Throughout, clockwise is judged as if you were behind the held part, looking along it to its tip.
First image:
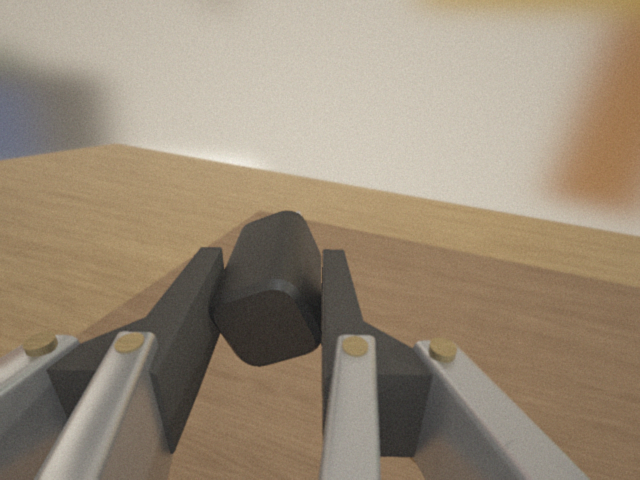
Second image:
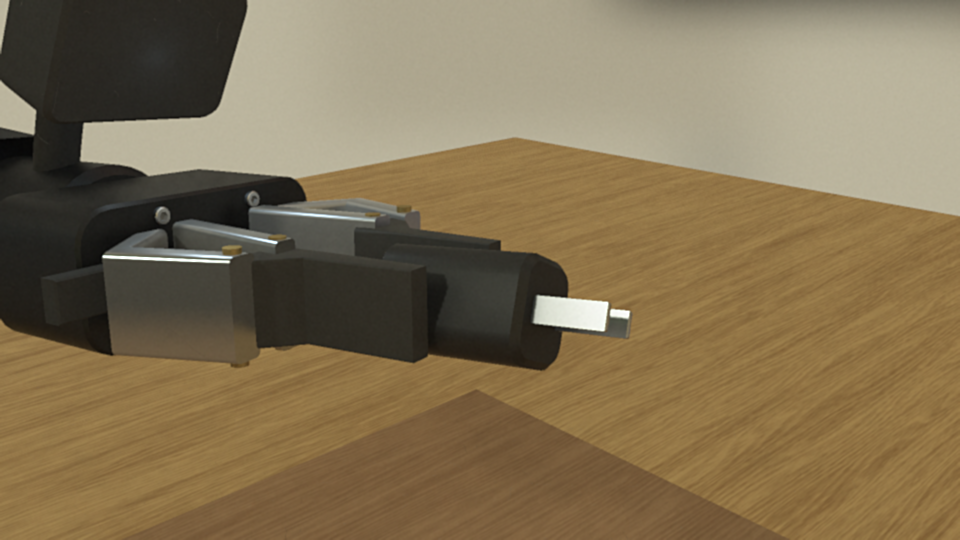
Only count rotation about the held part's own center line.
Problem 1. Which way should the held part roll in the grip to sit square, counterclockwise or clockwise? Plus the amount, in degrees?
23 degrees clockwise

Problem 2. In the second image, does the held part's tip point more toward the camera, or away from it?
toward
